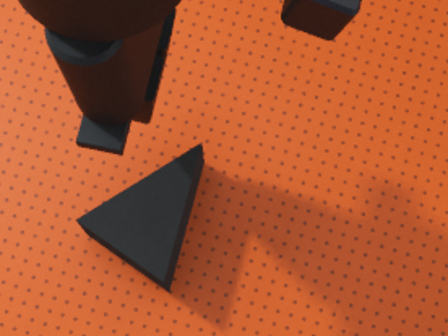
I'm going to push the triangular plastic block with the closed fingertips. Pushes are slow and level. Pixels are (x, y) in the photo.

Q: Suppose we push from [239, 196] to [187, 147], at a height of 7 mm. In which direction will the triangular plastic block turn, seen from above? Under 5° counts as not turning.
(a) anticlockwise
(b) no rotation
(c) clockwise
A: a
